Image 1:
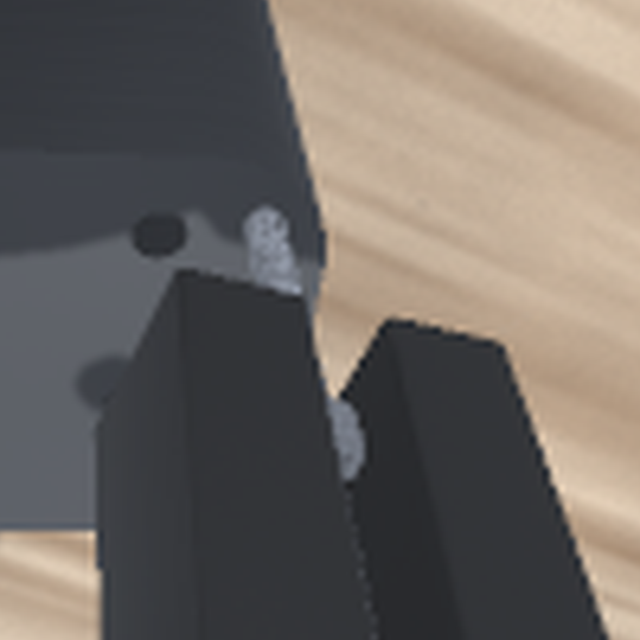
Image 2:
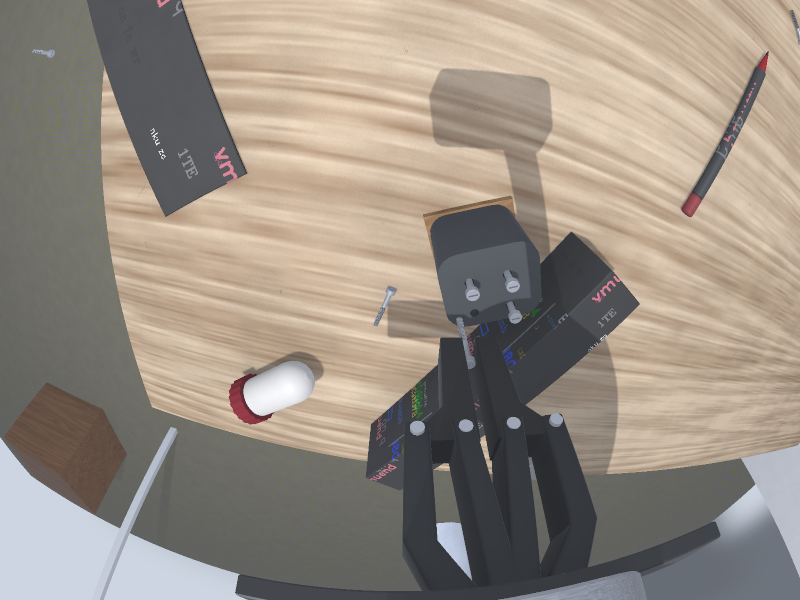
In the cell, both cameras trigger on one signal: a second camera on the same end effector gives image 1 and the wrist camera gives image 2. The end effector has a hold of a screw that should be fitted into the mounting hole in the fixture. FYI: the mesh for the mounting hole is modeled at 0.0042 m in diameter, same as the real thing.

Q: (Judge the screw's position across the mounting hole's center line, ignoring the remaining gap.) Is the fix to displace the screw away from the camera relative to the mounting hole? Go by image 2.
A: No
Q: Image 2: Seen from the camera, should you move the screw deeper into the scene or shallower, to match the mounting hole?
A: Shallower
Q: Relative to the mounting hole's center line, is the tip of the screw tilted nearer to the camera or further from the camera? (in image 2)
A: Nearer
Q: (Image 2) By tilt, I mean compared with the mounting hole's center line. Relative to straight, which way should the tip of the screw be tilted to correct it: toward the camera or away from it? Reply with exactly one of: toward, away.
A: away
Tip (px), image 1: (263, 224)
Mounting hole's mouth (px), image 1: (159, 235)
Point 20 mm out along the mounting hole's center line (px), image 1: (188, 428)
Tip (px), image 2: (459, 319)
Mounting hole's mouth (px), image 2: (474, 312)
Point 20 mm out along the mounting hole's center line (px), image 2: (482, 342)
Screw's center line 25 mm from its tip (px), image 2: (468, 361)
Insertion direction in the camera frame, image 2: [0.00, -0.58, 0.82]
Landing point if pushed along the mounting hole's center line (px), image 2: (459, 318)
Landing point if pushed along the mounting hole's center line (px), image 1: (263, 221)
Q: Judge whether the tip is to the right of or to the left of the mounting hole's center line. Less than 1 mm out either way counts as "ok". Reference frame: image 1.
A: Right
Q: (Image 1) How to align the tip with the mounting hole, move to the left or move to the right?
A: Left
